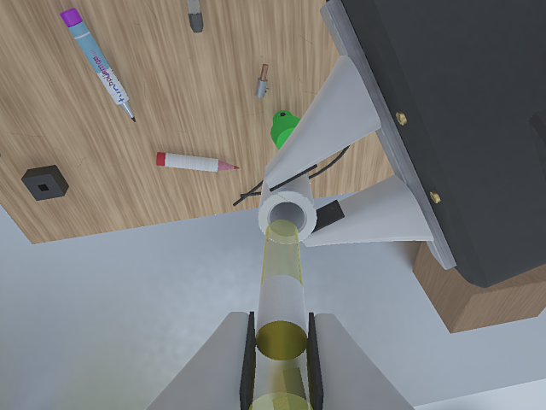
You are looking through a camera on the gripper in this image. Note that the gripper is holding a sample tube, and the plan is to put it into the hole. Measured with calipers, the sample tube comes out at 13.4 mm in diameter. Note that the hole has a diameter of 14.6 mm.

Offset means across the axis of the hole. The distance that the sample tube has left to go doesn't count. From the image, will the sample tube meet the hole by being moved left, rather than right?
No
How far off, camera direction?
4.9 mm too far from the camera.
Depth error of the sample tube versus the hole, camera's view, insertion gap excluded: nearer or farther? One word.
farther
